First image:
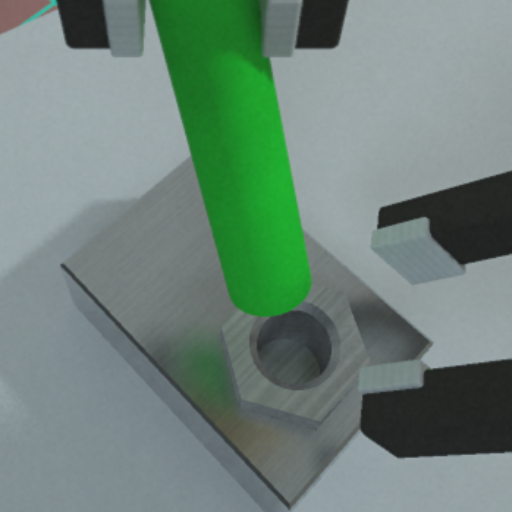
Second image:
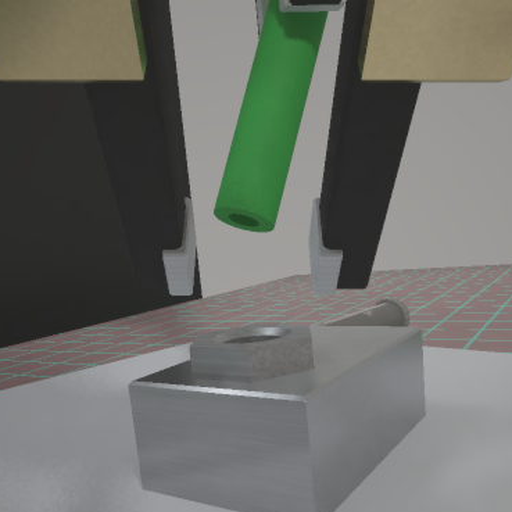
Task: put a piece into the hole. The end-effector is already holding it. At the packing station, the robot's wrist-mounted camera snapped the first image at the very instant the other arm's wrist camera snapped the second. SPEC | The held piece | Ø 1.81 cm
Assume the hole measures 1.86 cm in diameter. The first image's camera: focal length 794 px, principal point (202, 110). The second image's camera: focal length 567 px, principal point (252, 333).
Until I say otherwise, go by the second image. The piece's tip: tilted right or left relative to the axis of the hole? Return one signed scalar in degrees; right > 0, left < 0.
-19
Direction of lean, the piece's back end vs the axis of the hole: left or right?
right
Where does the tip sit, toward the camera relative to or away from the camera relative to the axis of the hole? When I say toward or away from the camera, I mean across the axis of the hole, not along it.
away
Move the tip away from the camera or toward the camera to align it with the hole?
toward
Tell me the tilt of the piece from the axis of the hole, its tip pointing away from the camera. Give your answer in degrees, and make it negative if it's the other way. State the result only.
-17
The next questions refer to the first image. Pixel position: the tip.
(269, 284)
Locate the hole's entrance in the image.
(294, 343)
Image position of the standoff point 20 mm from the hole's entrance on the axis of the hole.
(303, 315)
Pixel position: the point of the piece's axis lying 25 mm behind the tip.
(249, 195)
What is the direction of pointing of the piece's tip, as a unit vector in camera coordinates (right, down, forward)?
[0.21, 0.82, 0.53]
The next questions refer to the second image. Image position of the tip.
(243, 220)
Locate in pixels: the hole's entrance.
(251, 334)
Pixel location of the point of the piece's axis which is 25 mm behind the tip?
(264, 140)
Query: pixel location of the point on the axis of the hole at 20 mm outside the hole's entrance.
(244, 264)
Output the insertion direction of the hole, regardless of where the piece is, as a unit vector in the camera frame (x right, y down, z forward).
[0.10, 0.98, 0.17]
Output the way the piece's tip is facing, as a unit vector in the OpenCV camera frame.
[-0.24, 0.96, -0.12]
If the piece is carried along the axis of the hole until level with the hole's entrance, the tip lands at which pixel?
(254, 329)
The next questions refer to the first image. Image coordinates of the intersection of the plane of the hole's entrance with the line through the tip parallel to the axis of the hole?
(260, 333)
